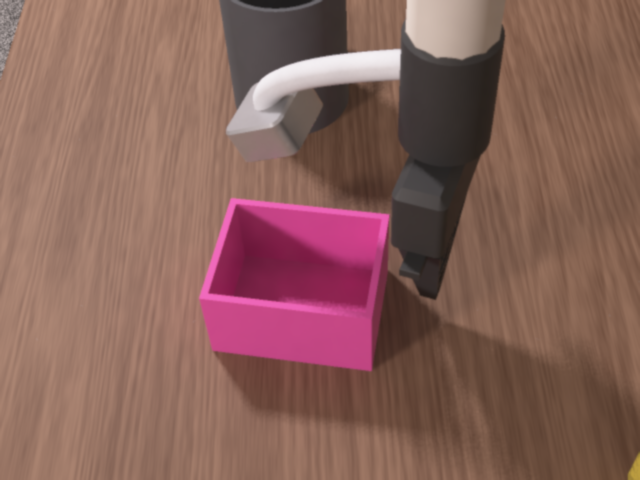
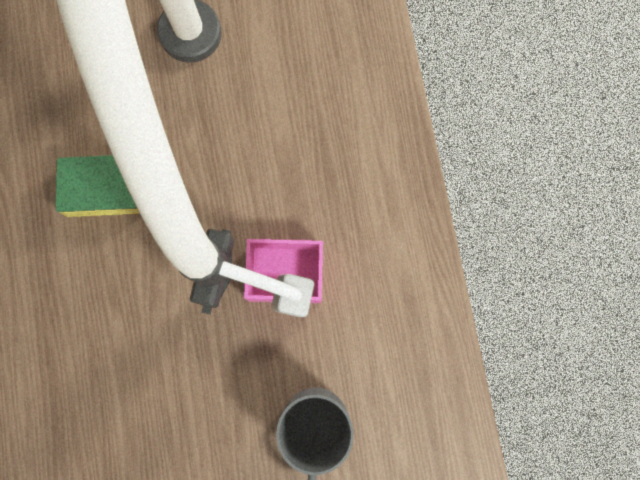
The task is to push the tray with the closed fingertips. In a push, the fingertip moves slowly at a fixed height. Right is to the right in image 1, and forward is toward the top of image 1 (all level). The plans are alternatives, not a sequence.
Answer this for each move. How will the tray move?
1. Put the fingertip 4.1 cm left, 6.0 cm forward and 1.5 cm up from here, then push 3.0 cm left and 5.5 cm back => It slides, and turns clockwise by about 15° (seen from above).
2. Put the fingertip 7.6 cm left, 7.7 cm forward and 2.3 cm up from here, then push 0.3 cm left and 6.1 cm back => It slides along with almost no turn.
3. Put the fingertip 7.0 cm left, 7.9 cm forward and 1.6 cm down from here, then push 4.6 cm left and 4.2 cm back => It slides, and turns counterclockwise by about 30° (seen from above).
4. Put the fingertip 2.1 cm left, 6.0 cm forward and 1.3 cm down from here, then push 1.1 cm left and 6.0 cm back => It slides, and turns clockwise by about 40° (seen from above).
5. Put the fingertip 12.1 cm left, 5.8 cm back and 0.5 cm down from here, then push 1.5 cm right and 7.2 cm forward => It slides, and turns clockwise by about 45° (seen from above).
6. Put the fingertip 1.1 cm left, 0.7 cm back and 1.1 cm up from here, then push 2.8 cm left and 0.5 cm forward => It slides along with almost no turn.
